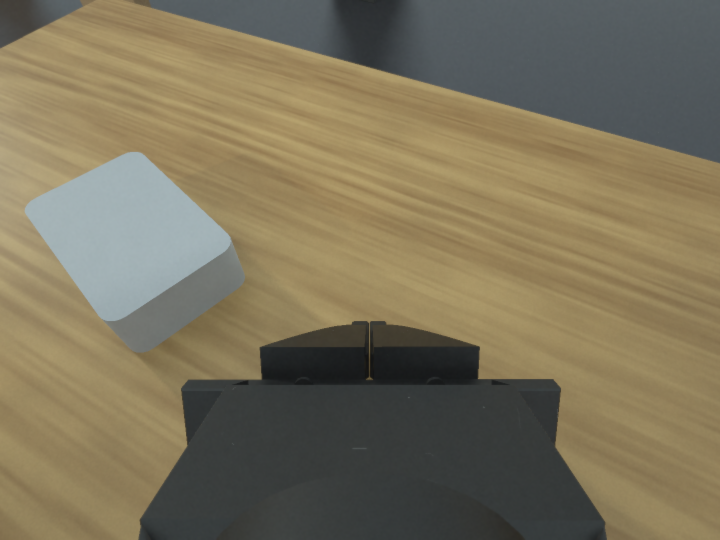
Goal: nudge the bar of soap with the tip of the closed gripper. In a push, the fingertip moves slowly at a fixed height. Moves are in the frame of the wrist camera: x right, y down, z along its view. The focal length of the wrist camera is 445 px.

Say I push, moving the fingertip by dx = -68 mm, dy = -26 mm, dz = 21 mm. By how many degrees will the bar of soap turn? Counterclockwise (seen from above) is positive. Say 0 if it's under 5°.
0
